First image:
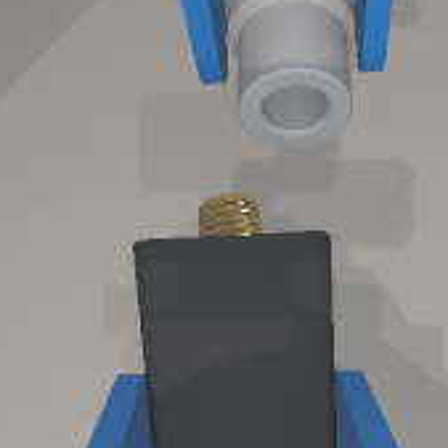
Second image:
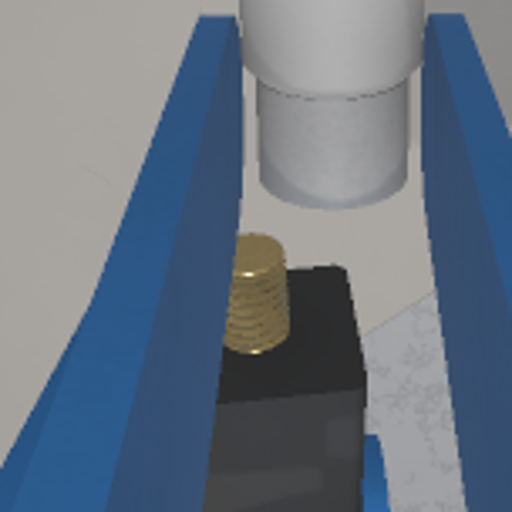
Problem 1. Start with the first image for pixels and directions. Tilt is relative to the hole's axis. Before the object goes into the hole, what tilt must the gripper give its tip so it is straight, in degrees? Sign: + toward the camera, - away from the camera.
-3.3°
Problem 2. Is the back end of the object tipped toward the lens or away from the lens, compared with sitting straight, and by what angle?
Away from the lens, 3.3°
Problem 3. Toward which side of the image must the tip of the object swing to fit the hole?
Right
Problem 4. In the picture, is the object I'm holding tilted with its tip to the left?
Yes
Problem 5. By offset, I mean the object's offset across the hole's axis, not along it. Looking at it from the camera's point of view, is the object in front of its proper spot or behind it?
behind
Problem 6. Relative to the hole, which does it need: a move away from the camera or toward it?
toward
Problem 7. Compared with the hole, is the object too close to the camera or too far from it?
Too far
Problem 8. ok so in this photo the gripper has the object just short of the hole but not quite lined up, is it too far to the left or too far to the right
too far to the left
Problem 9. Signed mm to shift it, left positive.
-11 mm
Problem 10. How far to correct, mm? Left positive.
-11 mm
